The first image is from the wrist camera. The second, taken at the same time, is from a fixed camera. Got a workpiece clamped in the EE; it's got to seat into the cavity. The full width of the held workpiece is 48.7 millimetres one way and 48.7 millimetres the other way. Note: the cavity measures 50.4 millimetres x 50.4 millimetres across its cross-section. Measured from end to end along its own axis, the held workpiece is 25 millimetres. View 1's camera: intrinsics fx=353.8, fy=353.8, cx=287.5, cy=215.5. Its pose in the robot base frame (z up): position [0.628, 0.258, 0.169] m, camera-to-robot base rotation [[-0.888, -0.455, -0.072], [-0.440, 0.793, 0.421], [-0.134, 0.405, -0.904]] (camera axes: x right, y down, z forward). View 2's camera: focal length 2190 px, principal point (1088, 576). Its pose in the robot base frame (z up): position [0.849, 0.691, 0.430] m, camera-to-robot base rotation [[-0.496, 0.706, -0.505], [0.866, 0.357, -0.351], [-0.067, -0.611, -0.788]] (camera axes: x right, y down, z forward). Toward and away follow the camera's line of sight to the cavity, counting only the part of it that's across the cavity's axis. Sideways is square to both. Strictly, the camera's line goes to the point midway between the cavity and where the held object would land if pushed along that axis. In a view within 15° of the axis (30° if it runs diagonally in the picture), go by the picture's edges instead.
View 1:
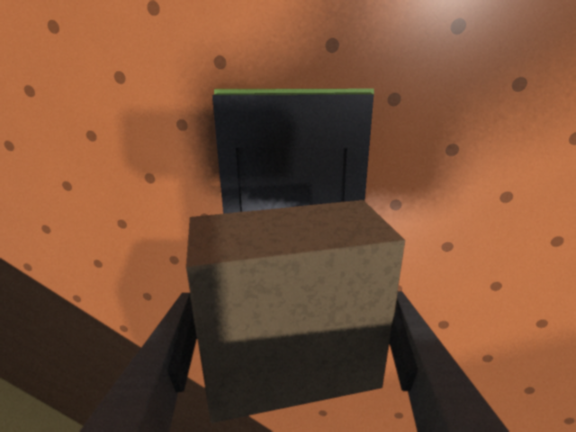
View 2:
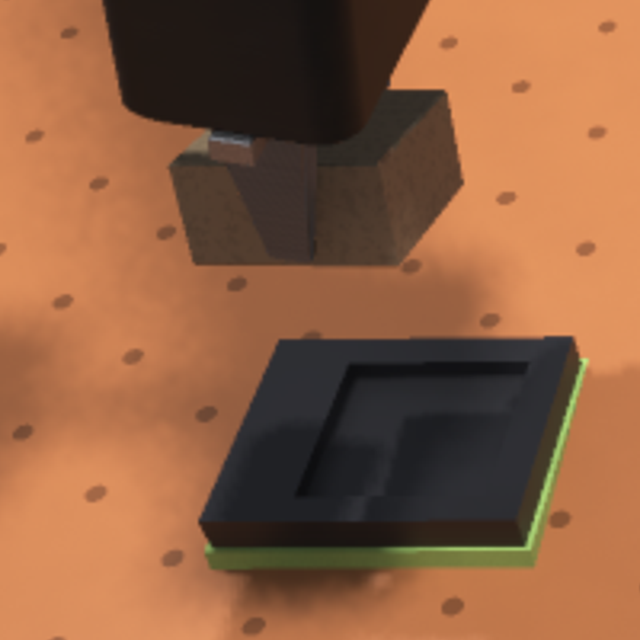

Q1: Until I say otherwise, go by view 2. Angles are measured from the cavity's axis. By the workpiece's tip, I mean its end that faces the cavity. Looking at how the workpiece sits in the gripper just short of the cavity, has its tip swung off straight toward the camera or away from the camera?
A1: Its tip has swung 13° toward the camera.

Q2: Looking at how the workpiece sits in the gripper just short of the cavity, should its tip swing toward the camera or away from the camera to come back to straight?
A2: Its tip should swing 13° away from the camera.

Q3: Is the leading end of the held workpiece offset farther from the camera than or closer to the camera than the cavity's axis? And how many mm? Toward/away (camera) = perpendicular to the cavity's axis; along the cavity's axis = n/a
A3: farther, 0.5 mm

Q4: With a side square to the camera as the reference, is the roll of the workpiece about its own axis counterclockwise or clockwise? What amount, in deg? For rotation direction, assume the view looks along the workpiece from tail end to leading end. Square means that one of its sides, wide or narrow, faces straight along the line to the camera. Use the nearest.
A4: clockwise, 24°

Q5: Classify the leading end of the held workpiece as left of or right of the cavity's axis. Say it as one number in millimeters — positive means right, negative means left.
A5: 0.2

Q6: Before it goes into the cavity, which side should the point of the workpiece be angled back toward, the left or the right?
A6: It should be angled back toward the right.

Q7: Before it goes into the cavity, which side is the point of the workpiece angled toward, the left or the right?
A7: It's angled toward the left.
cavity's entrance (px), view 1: (291, 199)
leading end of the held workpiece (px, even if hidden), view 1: (281, 279)
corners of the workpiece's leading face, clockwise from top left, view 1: (192, 217), (360, 201), (349, 326), (210, 349)
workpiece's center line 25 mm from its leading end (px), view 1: (301, 338)
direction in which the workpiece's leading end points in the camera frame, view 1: [-0.21, -0.42, 0.88]
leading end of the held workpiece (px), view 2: (334, 225)
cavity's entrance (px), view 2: (415, 427)
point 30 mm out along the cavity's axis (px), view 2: (380, 341)
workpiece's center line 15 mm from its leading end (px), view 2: (321, 165)
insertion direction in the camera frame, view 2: [0.06, 0.67, 0.74]
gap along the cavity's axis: 67.0 mm
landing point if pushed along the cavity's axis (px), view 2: (415, 425)
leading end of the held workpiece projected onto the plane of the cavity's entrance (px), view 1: (292, 199)

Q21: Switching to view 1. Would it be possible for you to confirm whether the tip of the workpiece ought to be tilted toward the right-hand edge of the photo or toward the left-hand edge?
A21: It ought to be tilted toward the right-hand edge.

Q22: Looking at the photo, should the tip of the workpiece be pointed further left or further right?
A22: It should be pointed further right.
